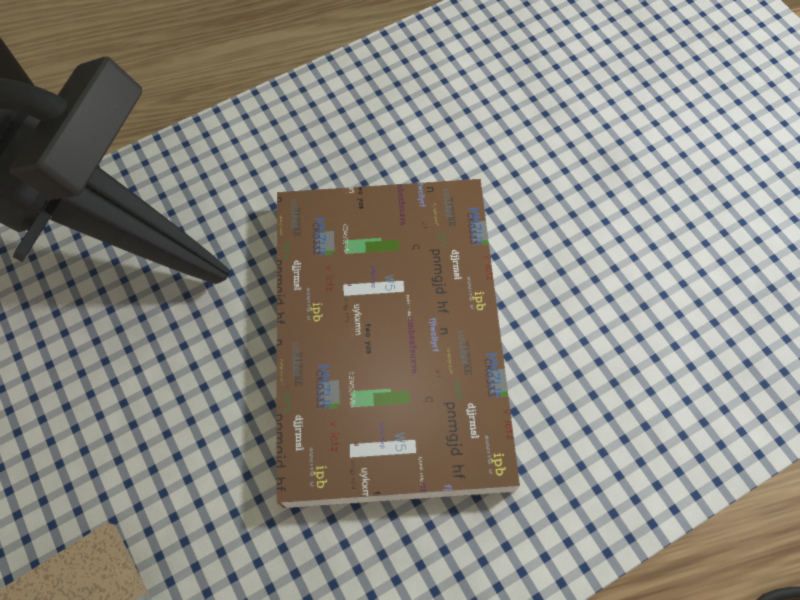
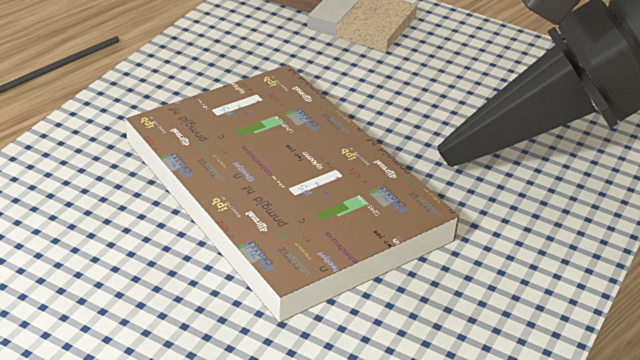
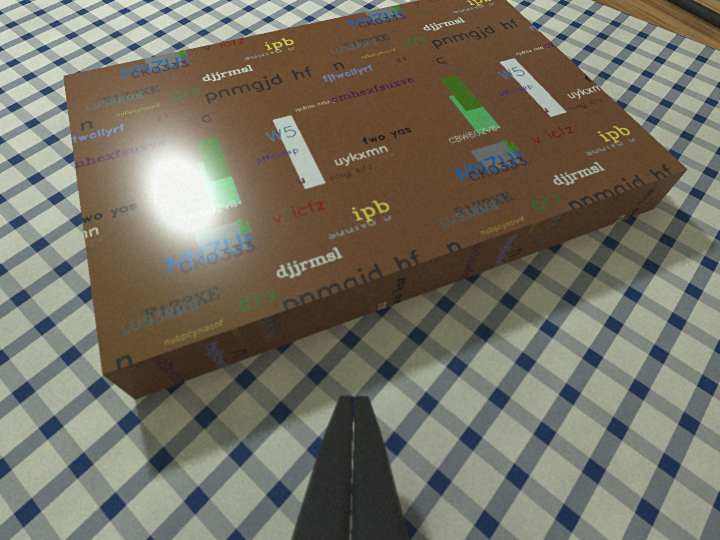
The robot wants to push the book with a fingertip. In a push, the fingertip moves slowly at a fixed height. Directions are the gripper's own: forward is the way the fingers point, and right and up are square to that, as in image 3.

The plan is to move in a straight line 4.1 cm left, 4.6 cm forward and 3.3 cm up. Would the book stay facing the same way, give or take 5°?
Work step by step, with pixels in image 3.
The push goes from (353, 419) to (231, 241).
In image 3, it goes mostly up.
The center of mass is at (356, 141). Projected to the push's height, it's at (356, 132).
The push's line passes left of the center of mass.
Pushing up, left of the center of mass, turns it clockwise.
Answer: No

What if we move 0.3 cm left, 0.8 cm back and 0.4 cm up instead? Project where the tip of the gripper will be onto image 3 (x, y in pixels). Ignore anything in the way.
(342, 428)
